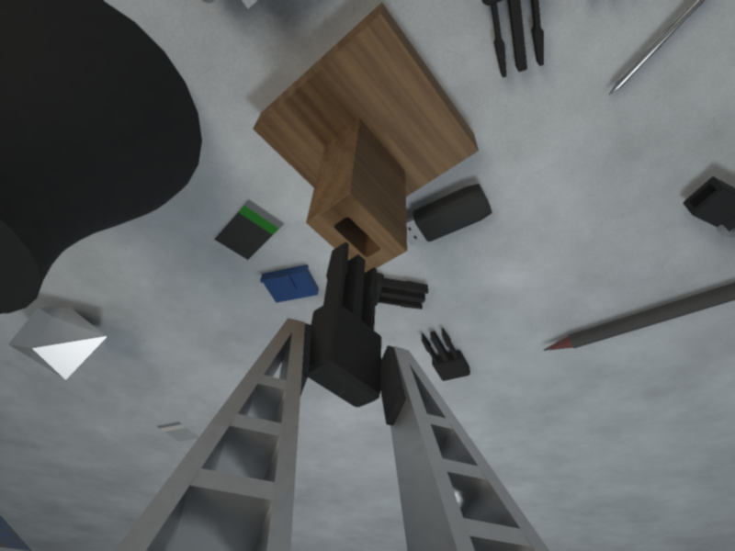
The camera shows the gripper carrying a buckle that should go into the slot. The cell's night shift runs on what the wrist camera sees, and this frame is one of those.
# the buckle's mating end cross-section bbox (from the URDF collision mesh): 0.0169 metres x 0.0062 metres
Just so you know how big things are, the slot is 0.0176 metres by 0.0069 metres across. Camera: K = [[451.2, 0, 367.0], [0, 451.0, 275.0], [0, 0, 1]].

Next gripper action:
It's lined up and straight, so push it straight in.

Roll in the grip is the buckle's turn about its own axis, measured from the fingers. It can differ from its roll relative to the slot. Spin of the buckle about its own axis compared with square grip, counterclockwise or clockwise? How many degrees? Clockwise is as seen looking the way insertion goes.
clockwise, 29°

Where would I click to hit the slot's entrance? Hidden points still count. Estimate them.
(357, 237)

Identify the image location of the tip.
(354, 260)

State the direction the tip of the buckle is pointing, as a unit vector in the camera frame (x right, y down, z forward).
[0.05, -0.69, 0.72]

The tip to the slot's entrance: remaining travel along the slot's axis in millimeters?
11.3 mm

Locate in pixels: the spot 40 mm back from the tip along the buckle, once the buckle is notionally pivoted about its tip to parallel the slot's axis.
(344, 365)

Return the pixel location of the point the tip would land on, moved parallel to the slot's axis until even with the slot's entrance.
(357, 238)

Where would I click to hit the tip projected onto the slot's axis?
(355, 260)

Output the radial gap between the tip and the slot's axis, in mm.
0.2 mm
